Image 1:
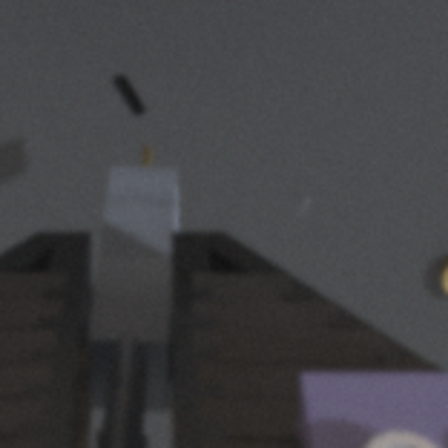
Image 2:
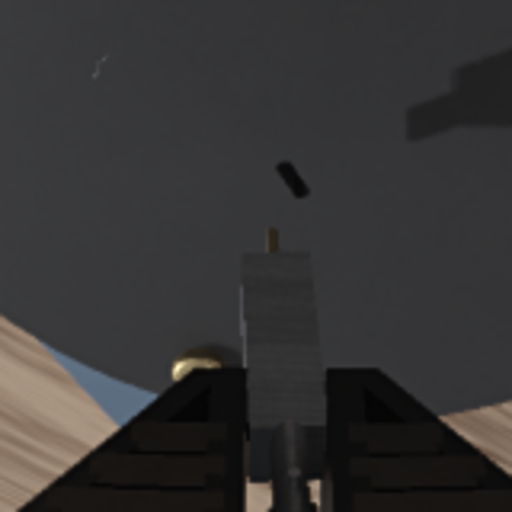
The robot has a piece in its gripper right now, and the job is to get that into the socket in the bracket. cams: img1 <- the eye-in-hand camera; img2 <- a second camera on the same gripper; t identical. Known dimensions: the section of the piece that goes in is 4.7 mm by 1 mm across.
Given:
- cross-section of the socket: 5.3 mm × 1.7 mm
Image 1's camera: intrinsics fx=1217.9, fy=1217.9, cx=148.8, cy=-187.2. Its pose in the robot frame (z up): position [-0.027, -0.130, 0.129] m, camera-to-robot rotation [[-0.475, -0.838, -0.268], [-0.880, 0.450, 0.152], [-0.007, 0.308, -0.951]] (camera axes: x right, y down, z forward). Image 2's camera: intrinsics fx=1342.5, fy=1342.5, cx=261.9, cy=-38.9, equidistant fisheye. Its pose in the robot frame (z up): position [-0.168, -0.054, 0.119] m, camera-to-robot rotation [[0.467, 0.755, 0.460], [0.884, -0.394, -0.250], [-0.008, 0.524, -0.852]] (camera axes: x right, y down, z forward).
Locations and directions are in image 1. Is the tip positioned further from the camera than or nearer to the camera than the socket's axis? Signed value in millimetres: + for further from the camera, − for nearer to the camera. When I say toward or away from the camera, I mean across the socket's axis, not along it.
1
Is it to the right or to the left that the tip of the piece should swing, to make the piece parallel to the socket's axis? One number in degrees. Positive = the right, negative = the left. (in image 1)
-3
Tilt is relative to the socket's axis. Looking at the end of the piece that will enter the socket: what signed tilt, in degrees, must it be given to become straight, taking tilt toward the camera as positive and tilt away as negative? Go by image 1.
-3°
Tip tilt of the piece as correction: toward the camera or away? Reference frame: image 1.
As correction, the tip should be tilted 3° away from the camera.
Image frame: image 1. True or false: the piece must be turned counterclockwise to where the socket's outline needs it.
True
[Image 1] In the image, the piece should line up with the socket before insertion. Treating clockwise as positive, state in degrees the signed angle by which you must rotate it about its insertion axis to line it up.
-28°
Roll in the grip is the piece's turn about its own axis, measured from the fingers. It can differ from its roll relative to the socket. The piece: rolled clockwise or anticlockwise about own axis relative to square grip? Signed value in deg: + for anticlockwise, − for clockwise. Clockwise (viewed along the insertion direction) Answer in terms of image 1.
0
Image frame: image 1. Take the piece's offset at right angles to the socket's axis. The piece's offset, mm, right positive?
2 mm
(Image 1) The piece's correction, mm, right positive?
-2 mm
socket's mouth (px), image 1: (128, 95)
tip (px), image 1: (147, 164)
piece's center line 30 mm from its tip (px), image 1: (125, 410)
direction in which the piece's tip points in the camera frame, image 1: [0.06, -0.36, 0.93]
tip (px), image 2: (272, 245)
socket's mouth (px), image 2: (293, 180)
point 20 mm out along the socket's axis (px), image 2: (295, 320)
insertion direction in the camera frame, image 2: [0.01, -0.52, 0.85]
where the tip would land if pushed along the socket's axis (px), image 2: (272, 171)
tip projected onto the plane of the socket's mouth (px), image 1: (148, 105)
